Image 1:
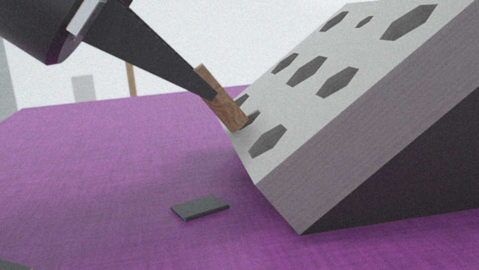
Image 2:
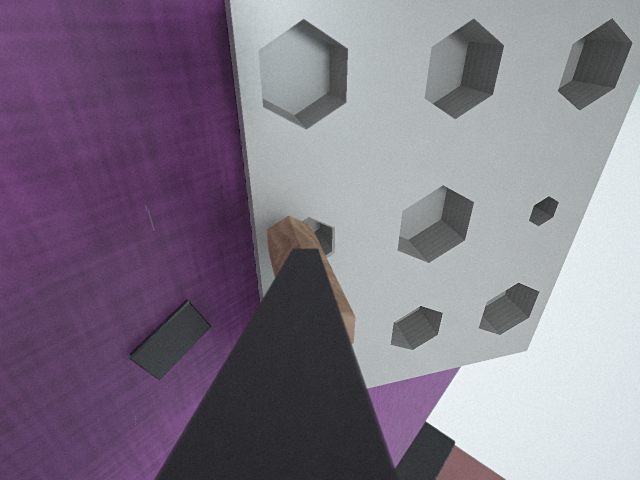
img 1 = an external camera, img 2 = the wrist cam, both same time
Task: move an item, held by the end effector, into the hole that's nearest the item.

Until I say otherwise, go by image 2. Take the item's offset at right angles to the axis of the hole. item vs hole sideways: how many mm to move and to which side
5.3 mm, right

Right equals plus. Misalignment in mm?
-5.3 mm

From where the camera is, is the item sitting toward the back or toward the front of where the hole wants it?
front

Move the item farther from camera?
Yes

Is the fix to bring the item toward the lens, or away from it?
Away from the lens, 5.2 mm.
